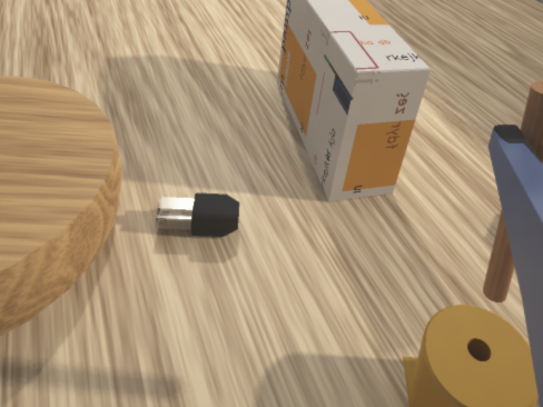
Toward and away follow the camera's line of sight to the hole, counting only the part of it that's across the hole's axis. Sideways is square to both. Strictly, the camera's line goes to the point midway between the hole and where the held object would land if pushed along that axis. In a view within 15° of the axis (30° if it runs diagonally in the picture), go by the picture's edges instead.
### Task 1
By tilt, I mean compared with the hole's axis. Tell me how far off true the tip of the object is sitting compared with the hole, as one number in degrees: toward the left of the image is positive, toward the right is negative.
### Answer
-3°
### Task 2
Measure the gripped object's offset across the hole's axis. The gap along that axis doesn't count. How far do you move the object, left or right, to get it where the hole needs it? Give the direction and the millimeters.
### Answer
1 mm right
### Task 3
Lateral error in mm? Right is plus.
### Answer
-1 mm
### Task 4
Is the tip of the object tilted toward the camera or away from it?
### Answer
toward
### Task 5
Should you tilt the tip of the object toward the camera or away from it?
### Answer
away
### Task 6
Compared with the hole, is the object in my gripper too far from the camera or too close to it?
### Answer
It's too far from the camera.
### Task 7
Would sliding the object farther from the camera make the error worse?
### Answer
Yes
